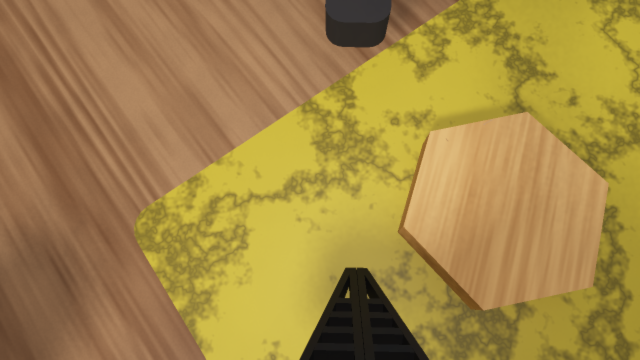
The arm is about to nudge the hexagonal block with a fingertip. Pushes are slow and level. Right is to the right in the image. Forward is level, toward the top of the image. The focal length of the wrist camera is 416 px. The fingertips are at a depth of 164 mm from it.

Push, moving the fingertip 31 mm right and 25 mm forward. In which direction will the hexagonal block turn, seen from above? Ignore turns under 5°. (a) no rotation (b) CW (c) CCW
b

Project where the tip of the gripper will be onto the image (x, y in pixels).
(430, 211)
